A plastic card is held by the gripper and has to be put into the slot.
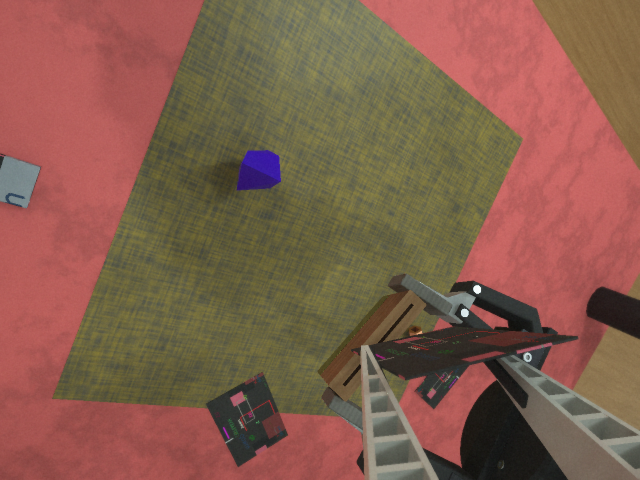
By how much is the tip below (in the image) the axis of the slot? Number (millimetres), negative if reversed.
-4.6
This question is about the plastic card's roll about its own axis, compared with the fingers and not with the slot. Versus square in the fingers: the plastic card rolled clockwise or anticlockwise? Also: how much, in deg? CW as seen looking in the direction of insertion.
anticlockwise, 8°
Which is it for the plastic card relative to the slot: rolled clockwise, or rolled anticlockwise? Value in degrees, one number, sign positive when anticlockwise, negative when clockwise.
-35
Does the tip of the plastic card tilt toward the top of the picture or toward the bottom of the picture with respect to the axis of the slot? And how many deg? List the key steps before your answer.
Tip at [403, 338]
50 mm back along its center line: [443, 347]
If it were straight, that would be at [445, 344]
The difference has a component of 2.9 px toward the bottom of the picture
At about 2.73 px/mm, that's 2.9 / 2.73 = 1.1 mm
Its tail end leans asin(1.1 / 50) = 1° that way, so its tip points toward the top of the picture
Answer: up, 1°
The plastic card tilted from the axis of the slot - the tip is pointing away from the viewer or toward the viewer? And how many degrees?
away, 1°
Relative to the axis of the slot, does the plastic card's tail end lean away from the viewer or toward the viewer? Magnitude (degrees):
toward, 1°
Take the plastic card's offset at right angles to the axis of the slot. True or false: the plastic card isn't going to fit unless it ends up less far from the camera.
True
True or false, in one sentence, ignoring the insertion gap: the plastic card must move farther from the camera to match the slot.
False, it must not move farther from the camera.
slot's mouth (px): [379, 343]
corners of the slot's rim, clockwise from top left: [410, 303], [413, 306], [345, 385], [343, 383]
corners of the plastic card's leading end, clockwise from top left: [353, 348], [450, 326], [451, 328], [353, 350]
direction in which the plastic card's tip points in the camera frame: [-0.10, 0.18, 0.98]
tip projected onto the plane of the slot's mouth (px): [398, 337]
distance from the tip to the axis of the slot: 10.8 mm
